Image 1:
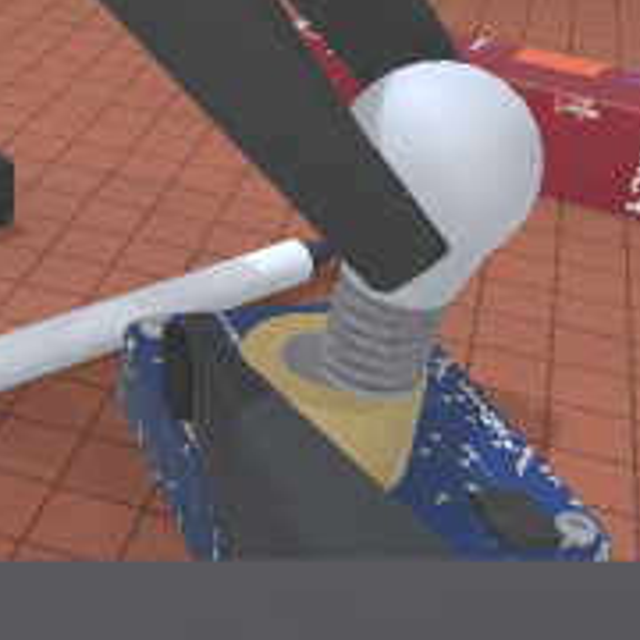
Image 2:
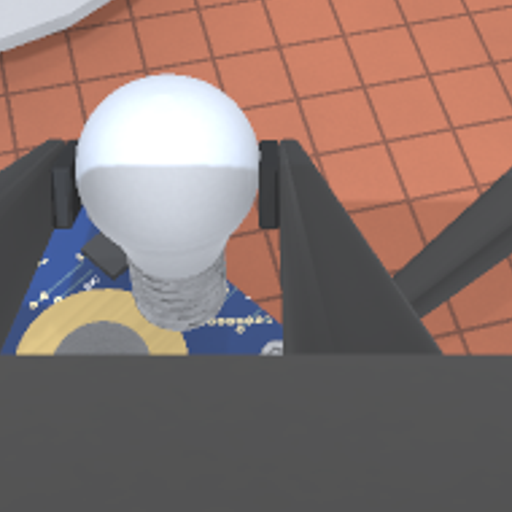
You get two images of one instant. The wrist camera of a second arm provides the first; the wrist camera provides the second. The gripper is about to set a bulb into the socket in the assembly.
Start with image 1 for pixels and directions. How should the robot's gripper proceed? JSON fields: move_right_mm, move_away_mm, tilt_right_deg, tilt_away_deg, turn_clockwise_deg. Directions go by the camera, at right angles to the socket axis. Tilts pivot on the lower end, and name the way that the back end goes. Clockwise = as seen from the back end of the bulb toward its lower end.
{"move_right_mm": -4.5, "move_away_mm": 13.5, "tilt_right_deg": -6, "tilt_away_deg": 0, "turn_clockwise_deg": 0}
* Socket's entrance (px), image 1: [333, 359]
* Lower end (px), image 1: [366, 371]
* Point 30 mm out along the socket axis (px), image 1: [370, 161]
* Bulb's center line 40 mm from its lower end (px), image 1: [463, 76]
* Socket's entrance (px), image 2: [101, 366]
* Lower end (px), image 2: [180, 292]
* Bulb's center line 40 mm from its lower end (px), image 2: [163, 108]
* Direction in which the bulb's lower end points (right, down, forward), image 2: [0.00, 0.66, 0.76]
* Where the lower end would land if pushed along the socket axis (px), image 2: [181, 315]
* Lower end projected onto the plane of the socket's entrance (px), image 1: [357, 418]
